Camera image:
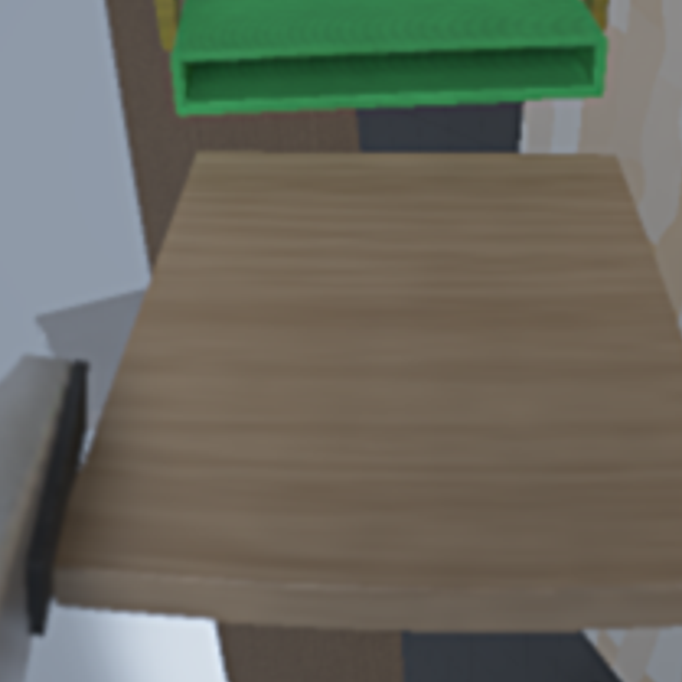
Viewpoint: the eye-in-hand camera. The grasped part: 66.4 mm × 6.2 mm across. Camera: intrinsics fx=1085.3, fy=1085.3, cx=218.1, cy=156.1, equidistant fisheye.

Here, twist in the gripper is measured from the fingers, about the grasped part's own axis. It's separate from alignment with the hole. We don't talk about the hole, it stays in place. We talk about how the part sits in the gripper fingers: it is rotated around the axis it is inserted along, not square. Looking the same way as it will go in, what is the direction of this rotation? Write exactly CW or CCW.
CCW

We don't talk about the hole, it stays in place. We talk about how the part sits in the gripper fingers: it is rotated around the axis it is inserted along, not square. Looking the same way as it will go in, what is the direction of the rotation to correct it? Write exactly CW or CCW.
CW

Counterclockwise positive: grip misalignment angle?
+9°

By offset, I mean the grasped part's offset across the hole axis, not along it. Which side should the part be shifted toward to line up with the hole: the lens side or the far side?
the lens side

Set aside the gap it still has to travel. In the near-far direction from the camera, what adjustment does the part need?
Move it nearer the camera.

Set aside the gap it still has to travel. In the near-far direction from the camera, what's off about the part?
It's too far from the camera.

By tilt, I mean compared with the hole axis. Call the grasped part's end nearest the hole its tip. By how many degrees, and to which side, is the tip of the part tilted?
5° to the right

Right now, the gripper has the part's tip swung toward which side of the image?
Right

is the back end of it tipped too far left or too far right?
left

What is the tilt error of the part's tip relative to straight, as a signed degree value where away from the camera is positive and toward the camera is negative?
+3°

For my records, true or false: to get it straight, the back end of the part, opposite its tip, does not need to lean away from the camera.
False
